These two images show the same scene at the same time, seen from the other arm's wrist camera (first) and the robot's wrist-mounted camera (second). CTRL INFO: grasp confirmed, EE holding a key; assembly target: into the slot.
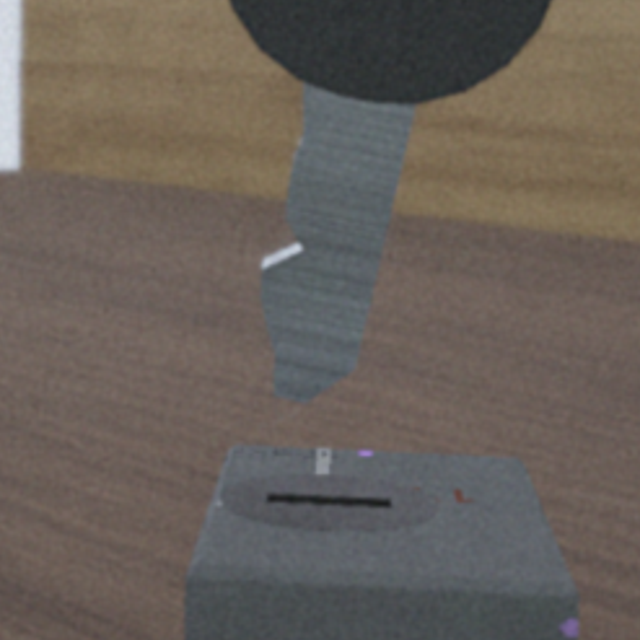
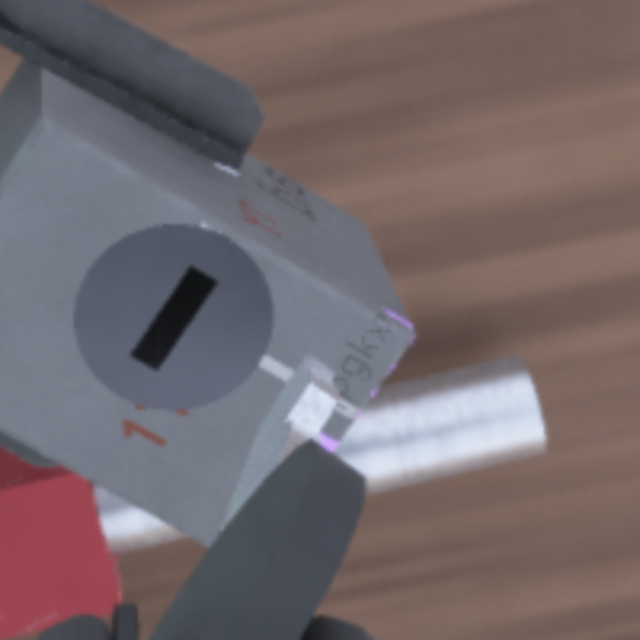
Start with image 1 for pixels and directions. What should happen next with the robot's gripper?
Swing the key's rear end 10° to the left and 12° further from the camera, pivoting on its tip. Shift the key 2.7 mm to the right and 8.5 mm nearer to the camera. Then slide it straight in.
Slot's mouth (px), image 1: (329, 501)
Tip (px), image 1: (290, 393)
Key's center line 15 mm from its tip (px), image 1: (338, 178)
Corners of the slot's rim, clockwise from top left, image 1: (267, 493), (391, 499), (392, 509), (265, 503)
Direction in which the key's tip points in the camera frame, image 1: [-0.19, 0.92, 0.36]
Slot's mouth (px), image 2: (173, 318)
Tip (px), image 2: (311, 375)
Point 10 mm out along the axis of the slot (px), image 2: (183, 378)
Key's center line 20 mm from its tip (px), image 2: (259, 524)
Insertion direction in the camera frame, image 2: [-0.01, -0.29, 0.96]
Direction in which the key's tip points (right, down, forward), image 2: [0.25, -0.32, 0.91]
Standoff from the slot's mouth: 4.9 mm
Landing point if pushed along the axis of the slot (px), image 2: (302, 346)
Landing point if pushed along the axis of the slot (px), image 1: (288, 466)
